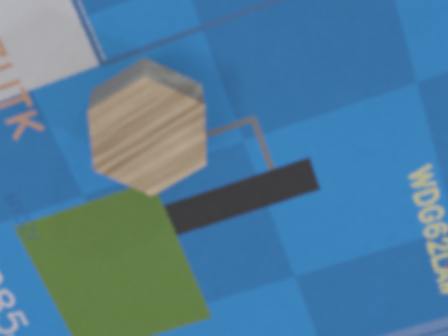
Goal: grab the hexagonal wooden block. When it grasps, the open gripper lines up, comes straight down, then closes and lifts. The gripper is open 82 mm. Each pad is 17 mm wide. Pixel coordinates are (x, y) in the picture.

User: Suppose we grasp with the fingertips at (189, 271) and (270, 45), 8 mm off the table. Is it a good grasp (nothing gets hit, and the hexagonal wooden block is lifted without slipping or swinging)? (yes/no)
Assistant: no
